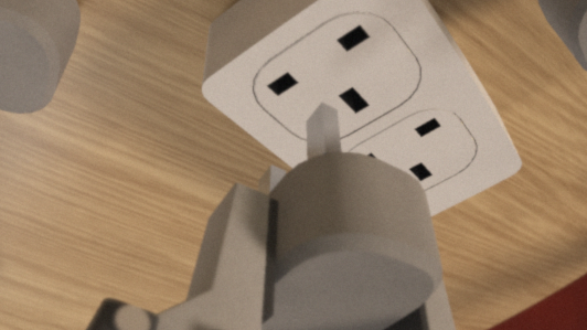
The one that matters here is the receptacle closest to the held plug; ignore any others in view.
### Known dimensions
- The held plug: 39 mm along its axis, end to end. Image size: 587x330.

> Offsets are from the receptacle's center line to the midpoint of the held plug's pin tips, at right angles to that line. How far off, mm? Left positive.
6 mm
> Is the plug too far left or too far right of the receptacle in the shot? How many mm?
Left, 6 mm
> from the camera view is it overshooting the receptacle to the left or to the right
to the left
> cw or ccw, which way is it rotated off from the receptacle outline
ccw
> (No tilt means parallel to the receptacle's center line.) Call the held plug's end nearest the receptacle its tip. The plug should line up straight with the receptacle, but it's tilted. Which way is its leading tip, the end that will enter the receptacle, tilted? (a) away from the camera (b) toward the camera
a
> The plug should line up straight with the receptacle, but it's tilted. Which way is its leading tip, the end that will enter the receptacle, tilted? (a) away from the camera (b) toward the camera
a
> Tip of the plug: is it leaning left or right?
Right.
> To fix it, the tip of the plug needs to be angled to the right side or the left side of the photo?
It needs to be angled to the left side.
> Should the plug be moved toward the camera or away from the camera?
toward the camera
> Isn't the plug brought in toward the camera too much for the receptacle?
No
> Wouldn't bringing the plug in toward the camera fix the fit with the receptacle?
Yes
